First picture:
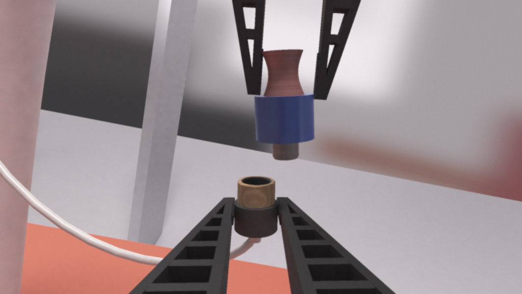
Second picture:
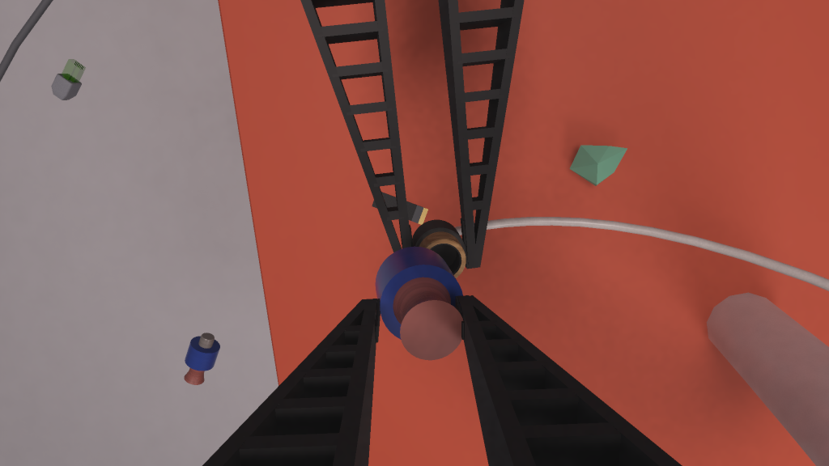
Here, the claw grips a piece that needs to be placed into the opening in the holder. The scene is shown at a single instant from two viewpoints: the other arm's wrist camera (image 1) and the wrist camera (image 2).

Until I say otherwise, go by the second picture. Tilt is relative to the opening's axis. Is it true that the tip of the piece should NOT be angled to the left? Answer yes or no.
yes
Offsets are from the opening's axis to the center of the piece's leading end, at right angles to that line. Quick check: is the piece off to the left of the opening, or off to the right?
It's off to the left.
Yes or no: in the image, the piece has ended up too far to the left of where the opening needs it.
Yes
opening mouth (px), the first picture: (256, 180)
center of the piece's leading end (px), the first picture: (285, 157)
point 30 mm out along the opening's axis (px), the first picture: (257, 116)
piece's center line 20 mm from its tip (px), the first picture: (284, 114)
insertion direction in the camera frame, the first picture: [-0.01, 0.98, 0.19]
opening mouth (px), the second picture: (443, 261)
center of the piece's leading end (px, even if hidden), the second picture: (410, 274)
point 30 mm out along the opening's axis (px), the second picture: (454, 289)
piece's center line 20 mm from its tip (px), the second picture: (418, 294)
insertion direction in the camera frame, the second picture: [-0.08, -0.27, 0.96]
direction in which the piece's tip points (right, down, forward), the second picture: [-0.14, -0.26, 0.96]
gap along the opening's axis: 11 mm
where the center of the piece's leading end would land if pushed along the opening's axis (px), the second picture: (408, 264)
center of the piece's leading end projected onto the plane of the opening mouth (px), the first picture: (285, 181)
